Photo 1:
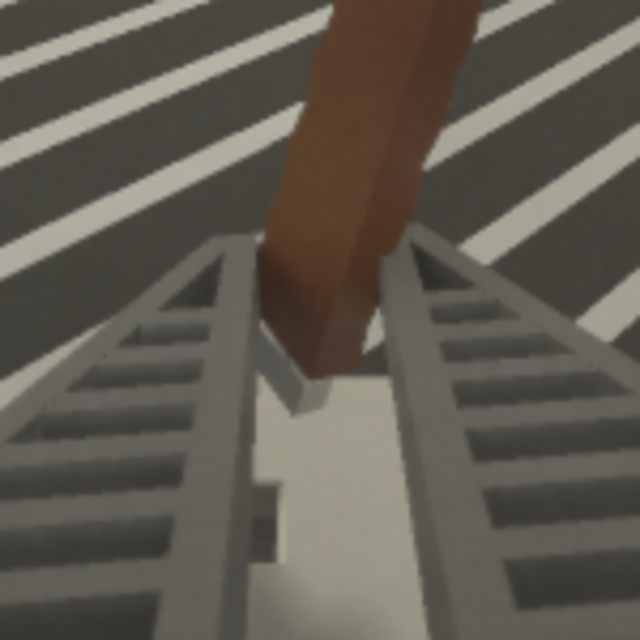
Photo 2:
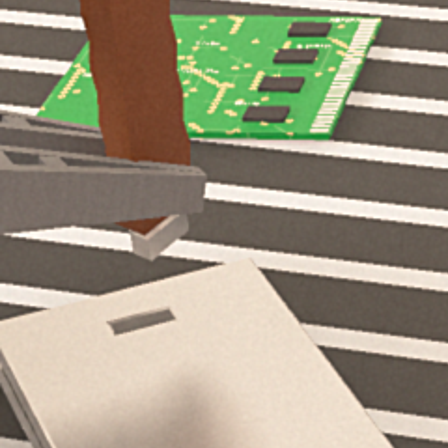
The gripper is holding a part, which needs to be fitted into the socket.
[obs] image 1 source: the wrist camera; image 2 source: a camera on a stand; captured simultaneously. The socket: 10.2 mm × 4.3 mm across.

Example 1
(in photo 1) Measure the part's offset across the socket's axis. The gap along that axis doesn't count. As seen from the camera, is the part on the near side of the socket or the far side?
far

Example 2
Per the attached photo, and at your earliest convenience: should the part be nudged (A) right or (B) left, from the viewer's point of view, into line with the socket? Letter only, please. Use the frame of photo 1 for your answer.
B

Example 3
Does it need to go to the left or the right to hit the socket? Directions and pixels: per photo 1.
left

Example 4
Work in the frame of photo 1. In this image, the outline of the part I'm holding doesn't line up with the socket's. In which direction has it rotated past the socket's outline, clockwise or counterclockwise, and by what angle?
Counterclockwise, 32.4°.

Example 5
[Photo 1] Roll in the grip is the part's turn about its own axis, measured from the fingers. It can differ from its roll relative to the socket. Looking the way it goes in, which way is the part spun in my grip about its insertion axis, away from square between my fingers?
Counterclockwise

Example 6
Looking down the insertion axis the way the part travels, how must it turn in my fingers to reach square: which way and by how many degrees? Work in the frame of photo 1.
Clockwise, 31.3 degrees

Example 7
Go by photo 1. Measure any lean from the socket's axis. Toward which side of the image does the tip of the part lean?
Left
